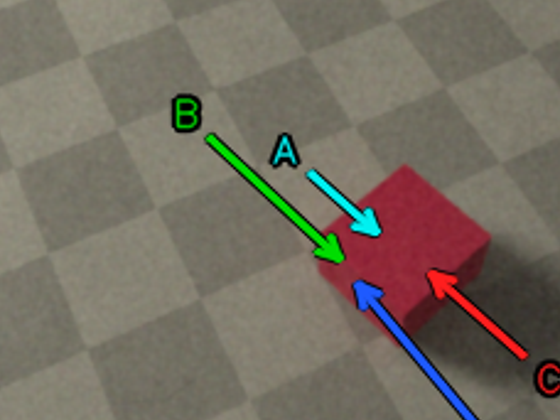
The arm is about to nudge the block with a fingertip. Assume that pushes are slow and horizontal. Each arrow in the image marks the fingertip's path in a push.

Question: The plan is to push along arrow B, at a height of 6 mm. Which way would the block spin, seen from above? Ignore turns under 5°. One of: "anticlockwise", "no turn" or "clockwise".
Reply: anticlockwise
